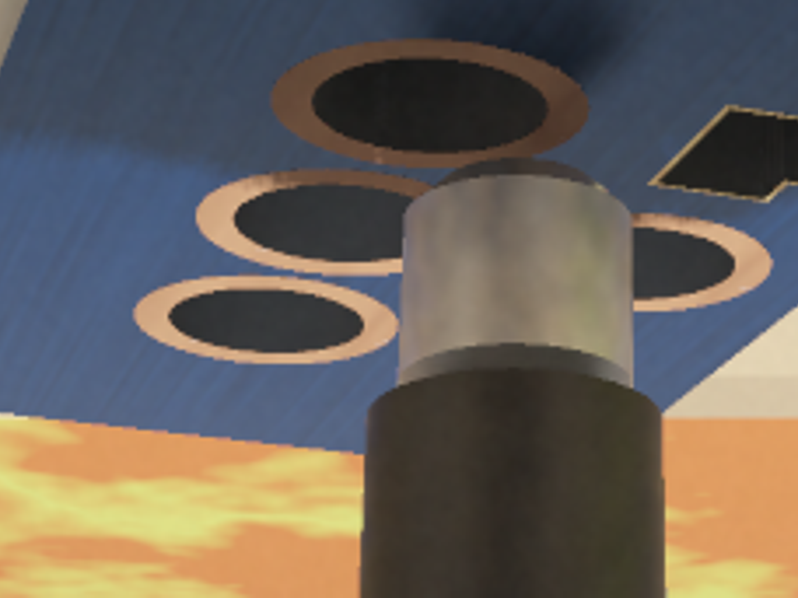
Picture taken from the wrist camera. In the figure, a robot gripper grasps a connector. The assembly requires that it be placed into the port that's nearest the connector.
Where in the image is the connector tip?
(518, 190)
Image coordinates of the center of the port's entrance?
(430, 106)
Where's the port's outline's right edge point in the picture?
(548, 110)
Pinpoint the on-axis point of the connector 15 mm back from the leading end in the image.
(514, 437)
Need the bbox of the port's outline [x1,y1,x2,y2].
[312, 57, 548, 152]
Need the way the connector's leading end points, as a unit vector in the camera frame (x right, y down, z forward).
[0.00, -0.84, 0.55]
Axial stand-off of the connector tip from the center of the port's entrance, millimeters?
3.9 mm
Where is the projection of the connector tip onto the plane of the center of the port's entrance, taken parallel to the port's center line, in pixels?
(520, 129)
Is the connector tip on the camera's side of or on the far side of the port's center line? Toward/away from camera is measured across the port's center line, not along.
far side
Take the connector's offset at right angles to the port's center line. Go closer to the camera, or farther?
Closer.
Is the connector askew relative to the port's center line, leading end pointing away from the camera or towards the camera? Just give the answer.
away
